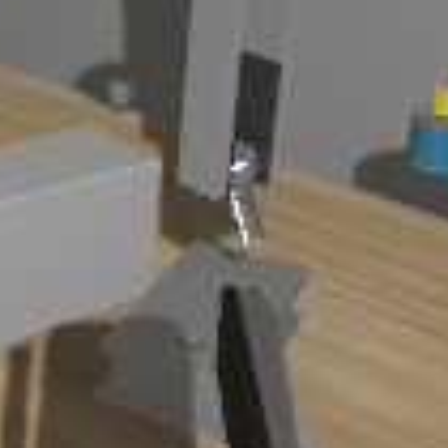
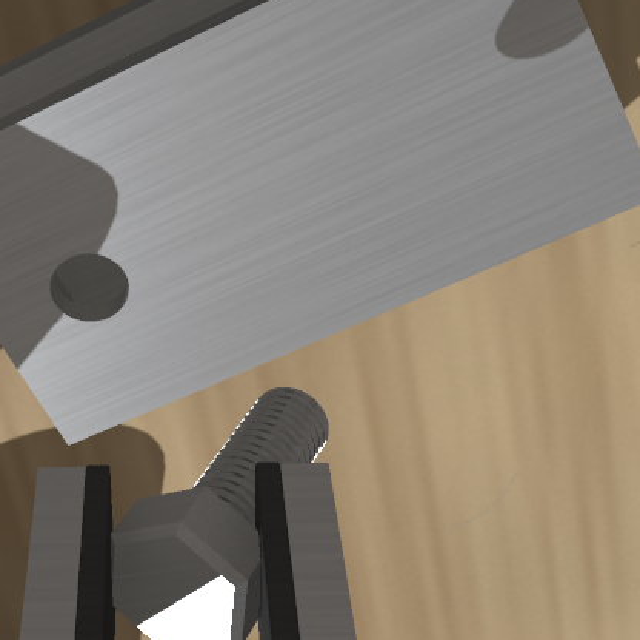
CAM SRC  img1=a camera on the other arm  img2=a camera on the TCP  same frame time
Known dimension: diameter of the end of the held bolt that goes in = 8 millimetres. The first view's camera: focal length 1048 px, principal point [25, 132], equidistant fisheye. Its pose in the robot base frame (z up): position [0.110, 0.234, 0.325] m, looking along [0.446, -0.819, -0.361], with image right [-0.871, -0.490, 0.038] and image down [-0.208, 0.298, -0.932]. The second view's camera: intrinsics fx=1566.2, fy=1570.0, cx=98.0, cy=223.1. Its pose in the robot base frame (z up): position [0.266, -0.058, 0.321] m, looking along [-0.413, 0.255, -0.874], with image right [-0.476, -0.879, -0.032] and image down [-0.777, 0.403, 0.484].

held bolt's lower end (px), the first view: [252, 236]
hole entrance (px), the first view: [190, 341]
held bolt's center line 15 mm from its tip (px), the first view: [241, 196]
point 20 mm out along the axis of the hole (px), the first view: [198, 280]
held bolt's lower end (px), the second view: [292, 420]
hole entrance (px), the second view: [89, 288]
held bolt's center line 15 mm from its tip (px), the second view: [236, 501]
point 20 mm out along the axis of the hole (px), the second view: [82, 388]
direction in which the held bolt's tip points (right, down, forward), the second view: [0.44, -0.39, 0.81]
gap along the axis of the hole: 27.3 mm
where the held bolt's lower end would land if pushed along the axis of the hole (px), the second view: [274, 278]
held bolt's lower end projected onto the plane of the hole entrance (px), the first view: [240, 319]
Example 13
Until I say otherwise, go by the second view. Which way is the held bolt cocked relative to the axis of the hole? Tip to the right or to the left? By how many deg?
24° right
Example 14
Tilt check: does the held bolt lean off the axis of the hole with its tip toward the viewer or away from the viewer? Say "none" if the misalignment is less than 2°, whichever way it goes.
away
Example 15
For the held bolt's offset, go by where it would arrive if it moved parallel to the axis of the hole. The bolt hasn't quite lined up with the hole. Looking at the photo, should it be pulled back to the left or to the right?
It should be pulled back to the left.
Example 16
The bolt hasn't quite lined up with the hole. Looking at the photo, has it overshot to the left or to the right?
It has overshot to the right.
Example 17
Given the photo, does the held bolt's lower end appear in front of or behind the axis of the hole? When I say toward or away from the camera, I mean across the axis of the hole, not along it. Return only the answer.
in front
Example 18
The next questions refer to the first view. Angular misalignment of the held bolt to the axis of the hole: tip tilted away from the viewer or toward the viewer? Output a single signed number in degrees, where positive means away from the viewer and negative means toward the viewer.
16
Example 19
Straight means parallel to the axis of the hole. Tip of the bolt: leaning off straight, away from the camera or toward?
Away
